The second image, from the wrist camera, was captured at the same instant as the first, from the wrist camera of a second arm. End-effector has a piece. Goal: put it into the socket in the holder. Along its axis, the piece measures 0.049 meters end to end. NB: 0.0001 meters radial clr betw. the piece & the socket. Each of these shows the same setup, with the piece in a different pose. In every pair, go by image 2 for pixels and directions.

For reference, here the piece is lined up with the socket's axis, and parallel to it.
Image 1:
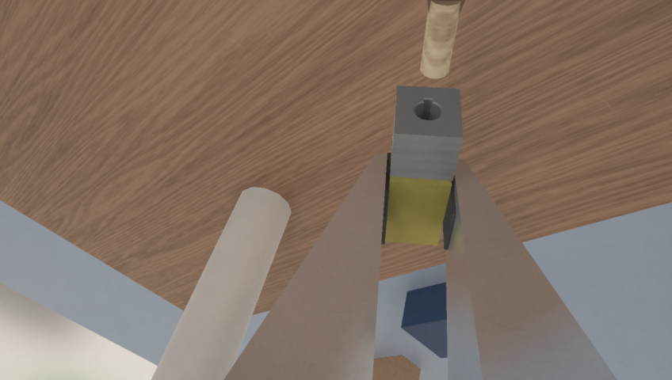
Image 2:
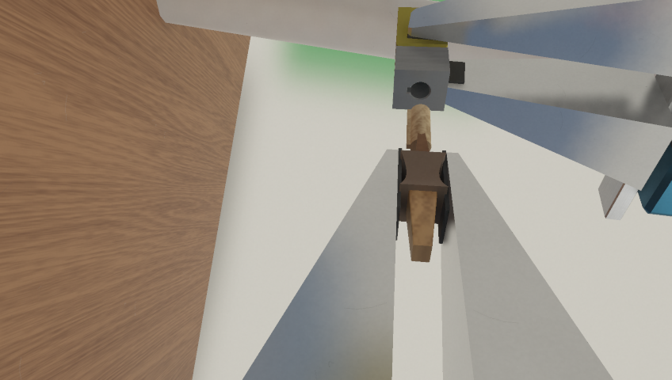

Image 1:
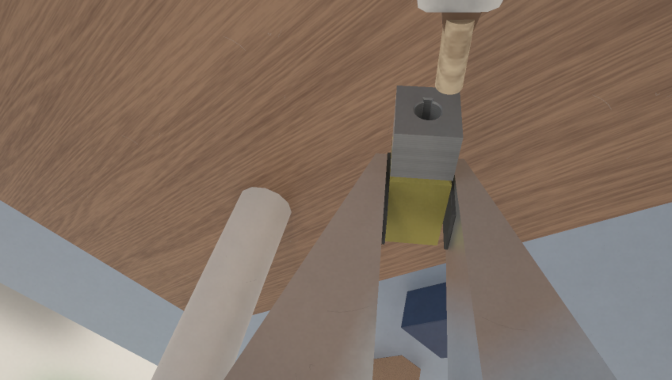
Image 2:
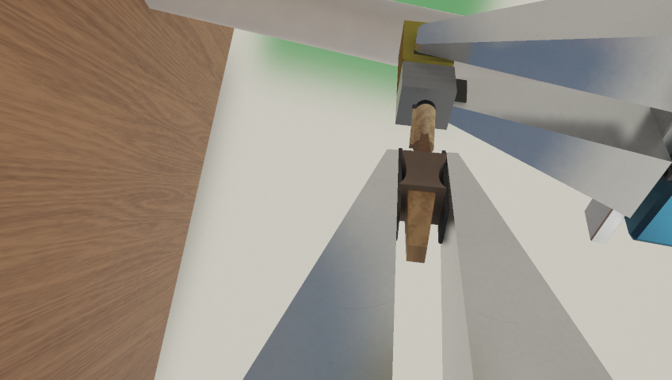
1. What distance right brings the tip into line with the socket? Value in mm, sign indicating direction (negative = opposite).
-0.1
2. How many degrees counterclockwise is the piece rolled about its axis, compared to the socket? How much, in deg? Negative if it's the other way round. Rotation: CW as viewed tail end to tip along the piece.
5
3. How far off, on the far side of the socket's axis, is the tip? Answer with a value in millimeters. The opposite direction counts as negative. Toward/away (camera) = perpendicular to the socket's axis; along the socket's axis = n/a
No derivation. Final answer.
-3.4
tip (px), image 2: (425, 111)
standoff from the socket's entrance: 5.9 mm

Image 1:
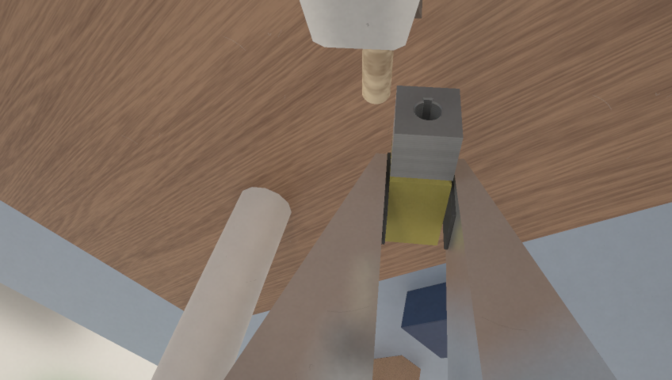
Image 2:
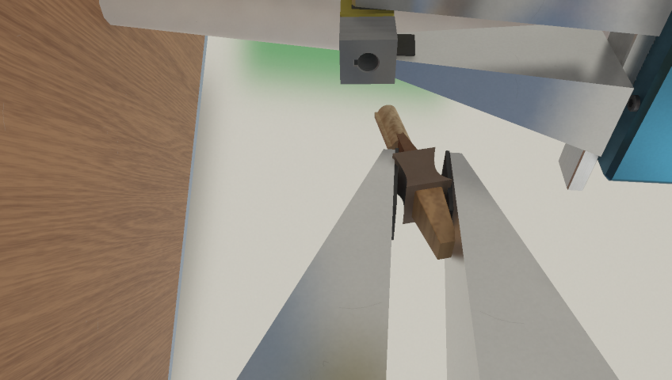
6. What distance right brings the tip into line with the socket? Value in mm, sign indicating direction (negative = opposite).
-4.3
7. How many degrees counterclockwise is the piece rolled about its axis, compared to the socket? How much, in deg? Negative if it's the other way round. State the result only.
0
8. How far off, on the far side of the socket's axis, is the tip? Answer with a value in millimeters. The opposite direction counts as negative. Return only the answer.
11.3
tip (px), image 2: (386, 112)
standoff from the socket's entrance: 7.9 mm

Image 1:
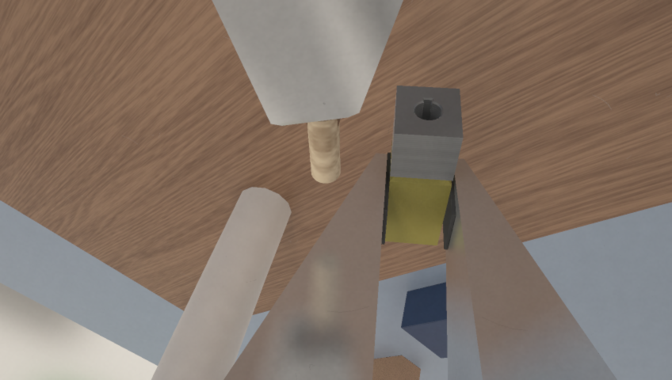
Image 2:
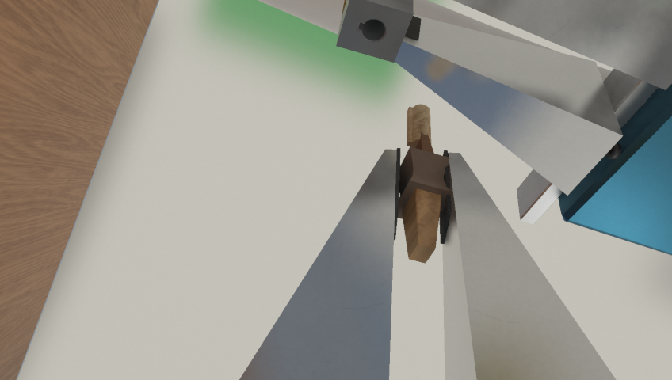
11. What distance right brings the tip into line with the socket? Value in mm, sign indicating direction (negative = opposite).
-12.4
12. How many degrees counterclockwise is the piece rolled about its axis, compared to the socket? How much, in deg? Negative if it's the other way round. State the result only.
0
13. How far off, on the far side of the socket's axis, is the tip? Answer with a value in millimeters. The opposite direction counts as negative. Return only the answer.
24.5
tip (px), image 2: (420, 111)
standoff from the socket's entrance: 0.2 mm
